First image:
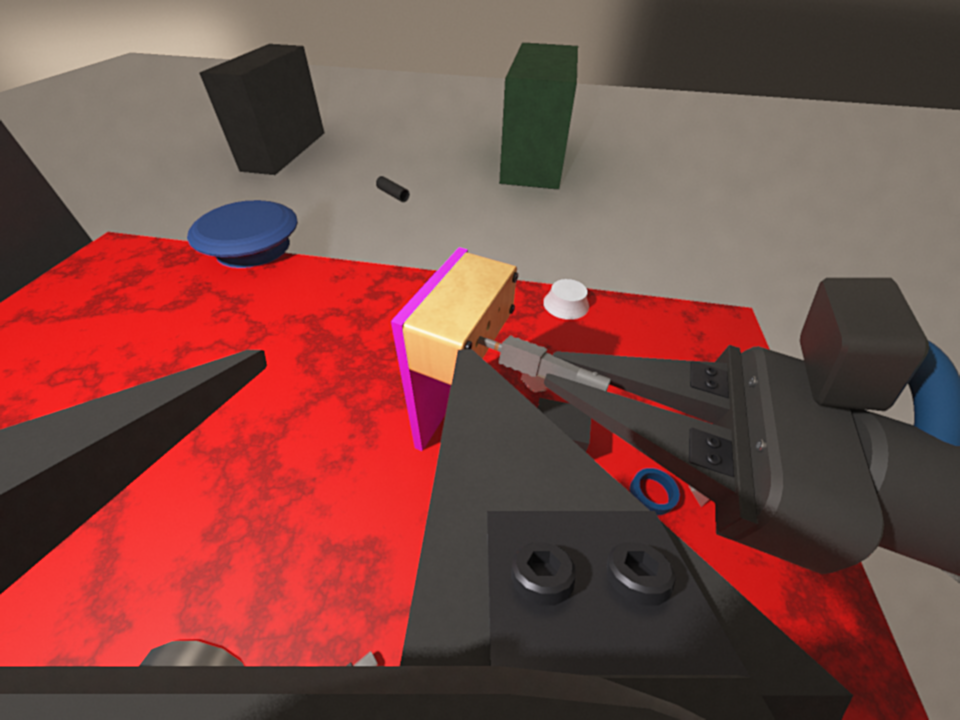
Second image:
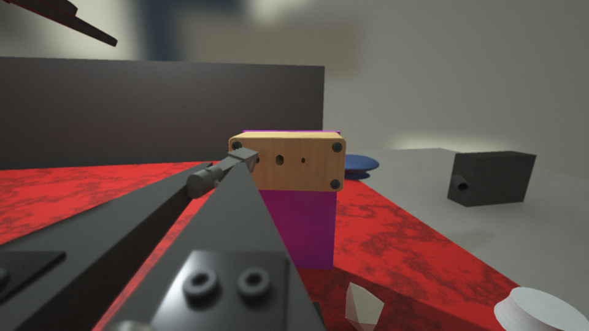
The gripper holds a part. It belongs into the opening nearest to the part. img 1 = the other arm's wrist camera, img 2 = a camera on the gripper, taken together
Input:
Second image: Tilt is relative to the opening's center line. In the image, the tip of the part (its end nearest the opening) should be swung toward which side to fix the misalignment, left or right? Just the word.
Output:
left

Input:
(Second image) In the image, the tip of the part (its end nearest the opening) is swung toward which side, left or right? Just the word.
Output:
right

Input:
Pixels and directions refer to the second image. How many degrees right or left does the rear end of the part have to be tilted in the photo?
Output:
5° right.

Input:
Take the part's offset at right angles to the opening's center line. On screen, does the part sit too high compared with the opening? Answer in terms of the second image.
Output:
Yes

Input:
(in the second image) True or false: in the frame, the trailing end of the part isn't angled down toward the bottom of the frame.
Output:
True
